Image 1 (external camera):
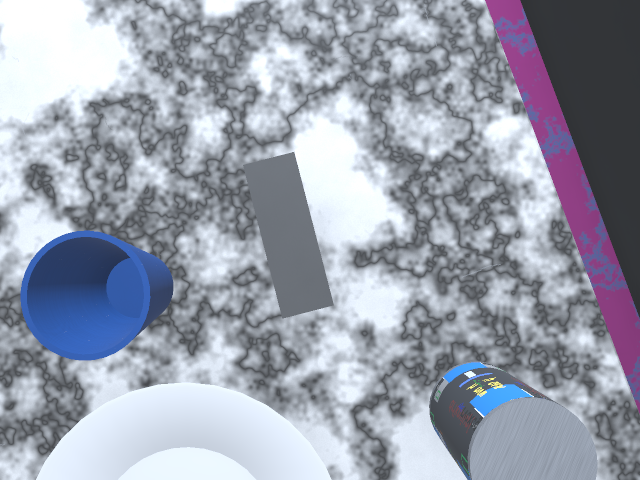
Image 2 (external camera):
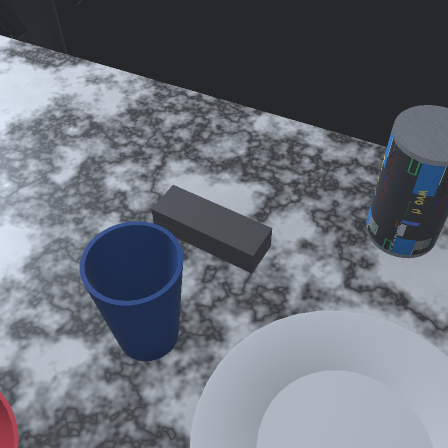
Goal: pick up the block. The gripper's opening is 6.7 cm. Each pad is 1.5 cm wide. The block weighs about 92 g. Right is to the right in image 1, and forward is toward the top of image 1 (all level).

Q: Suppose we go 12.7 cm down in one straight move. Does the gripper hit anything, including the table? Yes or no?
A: Yes
